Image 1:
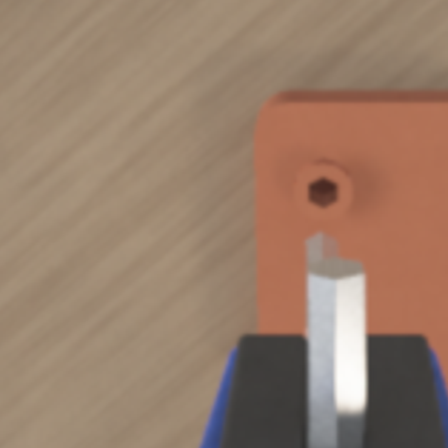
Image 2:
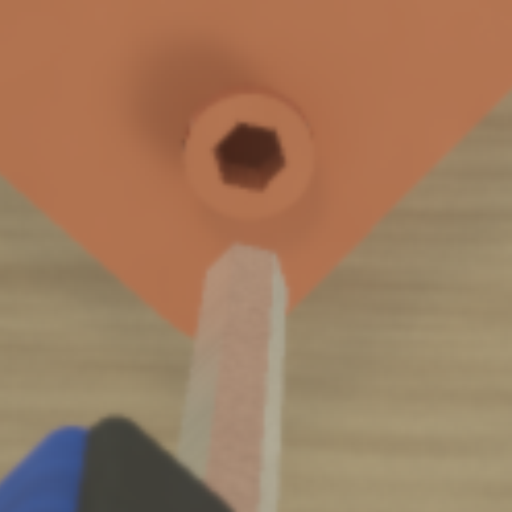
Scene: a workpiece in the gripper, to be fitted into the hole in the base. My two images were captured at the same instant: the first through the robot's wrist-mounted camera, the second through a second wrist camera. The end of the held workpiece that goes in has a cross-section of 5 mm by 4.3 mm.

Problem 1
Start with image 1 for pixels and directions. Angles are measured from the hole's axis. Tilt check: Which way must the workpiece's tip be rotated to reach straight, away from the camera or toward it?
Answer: The tip must be rotated 3° toward the camera.
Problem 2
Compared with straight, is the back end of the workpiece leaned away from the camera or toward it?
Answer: Toward the camera
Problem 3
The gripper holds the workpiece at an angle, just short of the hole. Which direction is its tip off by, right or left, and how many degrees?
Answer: Left, 2 degrees
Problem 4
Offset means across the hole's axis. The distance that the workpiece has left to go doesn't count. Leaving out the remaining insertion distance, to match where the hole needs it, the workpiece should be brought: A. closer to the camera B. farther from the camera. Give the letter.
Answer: B
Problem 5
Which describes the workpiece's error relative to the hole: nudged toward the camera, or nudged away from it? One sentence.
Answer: It's nudged toward the camera.
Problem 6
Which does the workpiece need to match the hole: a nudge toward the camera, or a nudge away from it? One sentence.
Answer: It needs a nudge away from the camera.
